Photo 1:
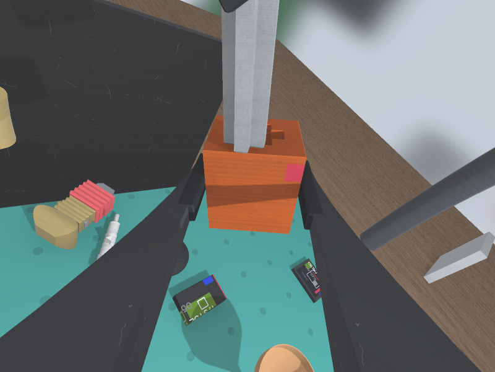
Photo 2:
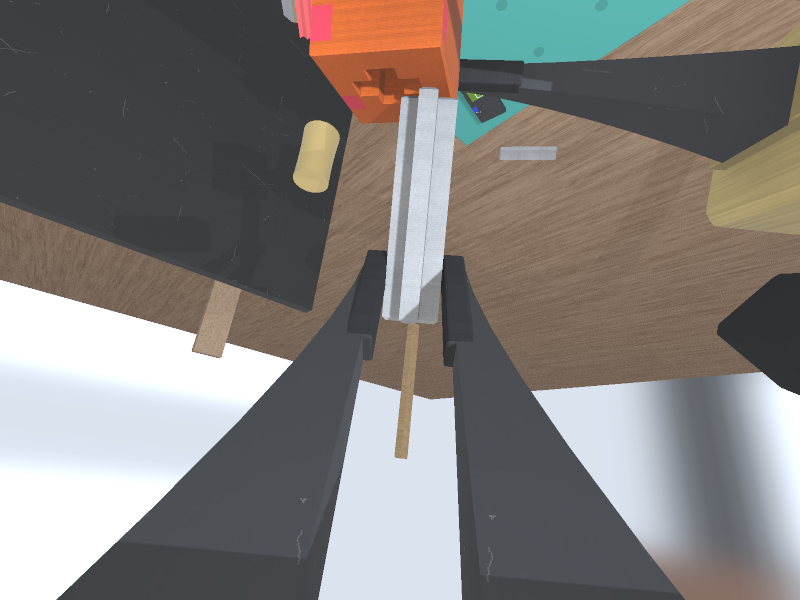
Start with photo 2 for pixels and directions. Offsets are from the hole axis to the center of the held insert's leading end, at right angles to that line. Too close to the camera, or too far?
Too far.
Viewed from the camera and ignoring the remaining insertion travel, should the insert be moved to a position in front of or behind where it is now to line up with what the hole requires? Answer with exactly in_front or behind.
in_front
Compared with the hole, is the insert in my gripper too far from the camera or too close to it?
It's too far from the camera.
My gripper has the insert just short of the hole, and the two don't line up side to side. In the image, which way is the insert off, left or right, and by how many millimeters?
Right, 12 mm
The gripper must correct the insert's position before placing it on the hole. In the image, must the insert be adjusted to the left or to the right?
To the left
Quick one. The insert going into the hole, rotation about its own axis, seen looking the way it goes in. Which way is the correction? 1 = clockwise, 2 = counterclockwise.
2
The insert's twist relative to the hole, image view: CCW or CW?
CW
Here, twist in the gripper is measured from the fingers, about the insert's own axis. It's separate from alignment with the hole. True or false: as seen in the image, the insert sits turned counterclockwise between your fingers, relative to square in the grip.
True
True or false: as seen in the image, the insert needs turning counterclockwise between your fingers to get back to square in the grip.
False
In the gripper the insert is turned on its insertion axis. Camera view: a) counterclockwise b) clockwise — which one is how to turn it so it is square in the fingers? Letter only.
b
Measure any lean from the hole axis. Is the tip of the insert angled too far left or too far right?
Too far right
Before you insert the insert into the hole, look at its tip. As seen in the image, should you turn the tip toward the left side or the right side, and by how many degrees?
The left side, 1.6 degrees
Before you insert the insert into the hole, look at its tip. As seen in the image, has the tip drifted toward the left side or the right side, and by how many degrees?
The right side, 1.6 degrees
